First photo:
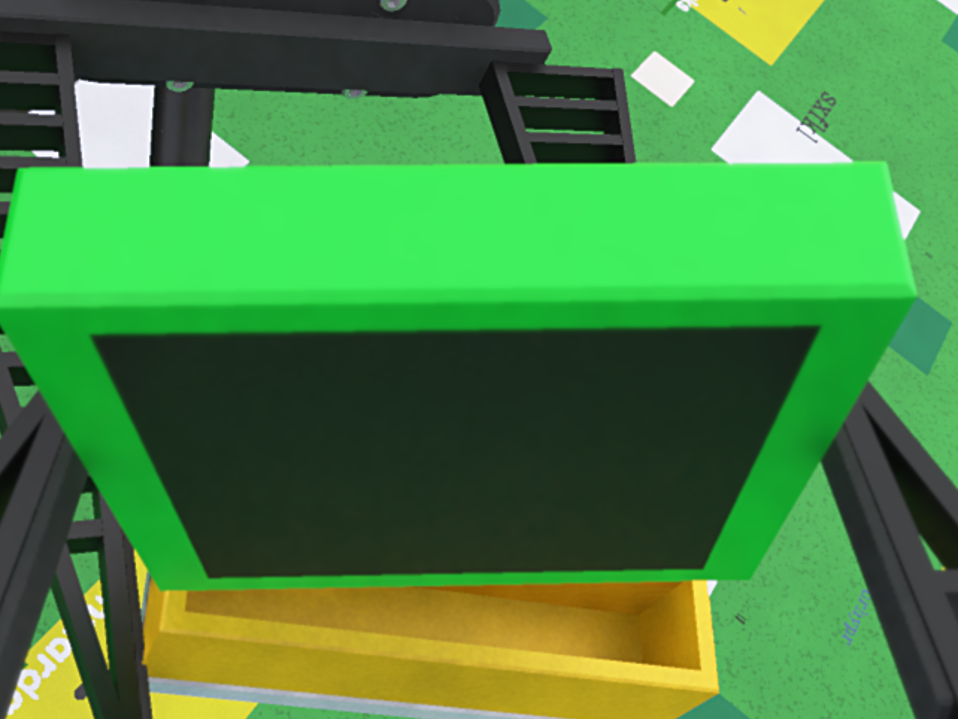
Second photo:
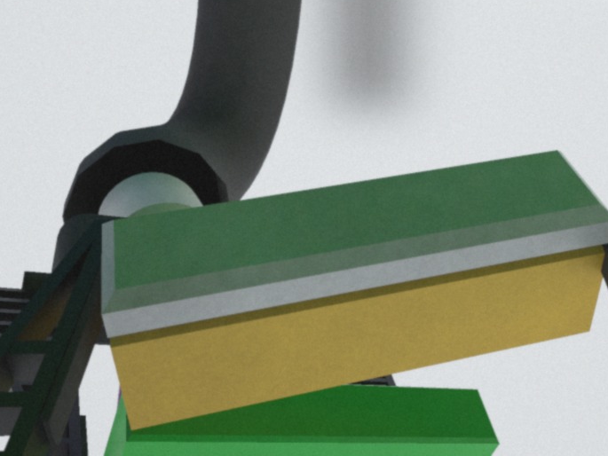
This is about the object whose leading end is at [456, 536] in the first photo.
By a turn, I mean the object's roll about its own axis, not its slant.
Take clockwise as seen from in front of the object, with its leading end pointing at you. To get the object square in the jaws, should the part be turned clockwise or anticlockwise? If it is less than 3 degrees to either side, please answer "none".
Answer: none
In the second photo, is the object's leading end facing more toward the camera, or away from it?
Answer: toward
